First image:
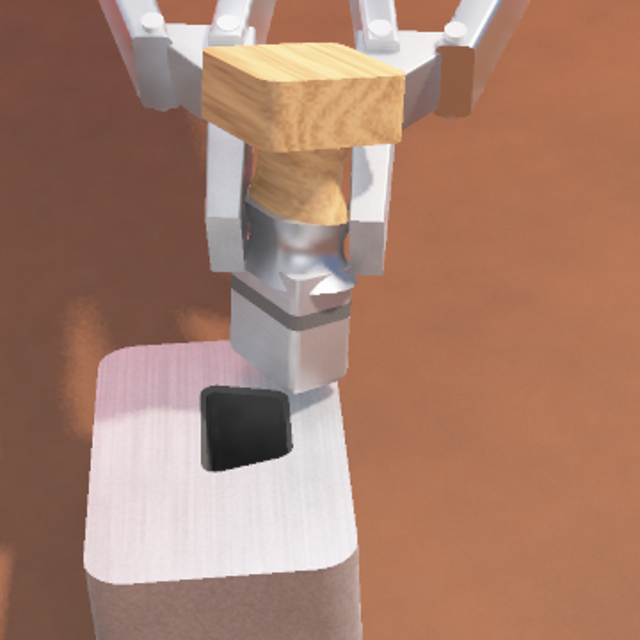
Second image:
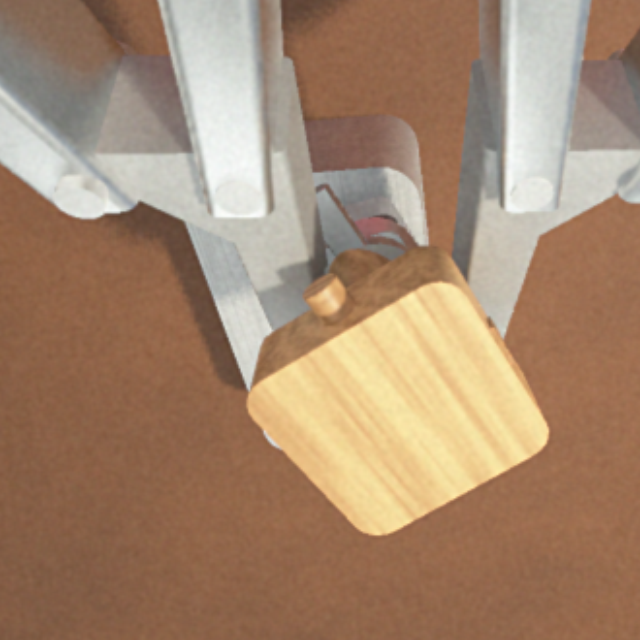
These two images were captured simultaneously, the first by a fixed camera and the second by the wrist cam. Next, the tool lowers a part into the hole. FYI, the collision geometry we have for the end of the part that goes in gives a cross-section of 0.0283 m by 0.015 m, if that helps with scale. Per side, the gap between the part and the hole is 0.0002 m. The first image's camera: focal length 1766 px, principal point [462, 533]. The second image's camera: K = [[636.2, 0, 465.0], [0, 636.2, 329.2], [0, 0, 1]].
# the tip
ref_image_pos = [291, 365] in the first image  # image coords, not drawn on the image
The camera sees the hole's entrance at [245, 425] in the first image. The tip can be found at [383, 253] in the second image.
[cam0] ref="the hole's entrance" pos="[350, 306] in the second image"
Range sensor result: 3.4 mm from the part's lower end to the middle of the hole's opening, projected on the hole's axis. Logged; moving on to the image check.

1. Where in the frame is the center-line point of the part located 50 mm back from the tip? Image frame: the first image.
[301, 115]
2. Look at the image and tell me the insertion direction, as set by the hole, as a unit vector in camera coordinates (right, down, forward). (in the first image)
[0.00, 0.80, 0.60]
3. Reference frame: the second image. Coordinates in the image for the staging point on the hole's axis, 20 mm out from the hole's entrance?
[343, 364]
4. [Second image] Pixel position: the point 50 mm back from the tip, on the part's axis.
[400, 379]
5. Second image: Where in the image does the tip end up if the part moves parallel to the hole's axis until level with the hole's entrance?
[383, 244]
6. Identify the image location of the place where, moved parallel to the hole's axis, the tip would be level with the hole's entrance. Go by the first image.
[292, 380]
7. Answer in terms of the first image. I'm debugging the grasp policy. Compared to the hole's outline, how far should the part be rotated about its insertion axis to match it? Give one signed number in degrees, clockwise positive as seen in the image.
24°
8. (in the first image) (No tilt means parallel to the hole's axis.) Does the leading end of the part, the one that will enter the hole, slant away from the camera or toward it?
toward
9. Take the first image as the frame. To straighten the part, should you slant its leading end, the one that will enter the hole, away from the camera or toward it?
away
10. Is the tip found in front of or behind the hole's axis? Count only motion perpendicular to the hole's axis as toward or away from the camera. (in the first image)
behind
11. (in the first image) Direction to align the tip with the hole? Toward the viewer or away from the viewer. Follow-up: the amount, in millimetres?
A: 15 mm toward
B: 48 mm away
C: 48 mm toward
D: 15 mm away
A
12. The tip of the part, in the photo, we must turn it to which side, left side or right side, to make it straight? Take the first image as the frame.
right
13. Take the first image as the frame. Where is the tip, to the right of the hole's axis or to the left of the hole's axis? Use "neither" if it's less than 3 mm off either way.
right
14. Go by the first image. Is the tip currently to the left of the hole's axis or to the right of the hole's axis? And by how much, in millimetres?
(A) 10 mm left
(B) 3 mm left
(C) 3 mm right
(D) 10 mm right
D
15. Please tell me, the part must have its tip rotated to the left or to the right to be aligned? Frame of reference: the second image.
To the right.
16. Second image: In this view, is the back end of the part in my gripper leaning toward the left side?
No
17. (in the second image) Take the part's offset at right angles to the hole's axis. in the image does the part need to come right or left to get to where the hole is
left
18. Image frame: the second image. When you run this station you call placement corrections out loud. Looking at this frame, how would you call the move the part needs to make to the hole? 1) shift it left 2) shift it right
1
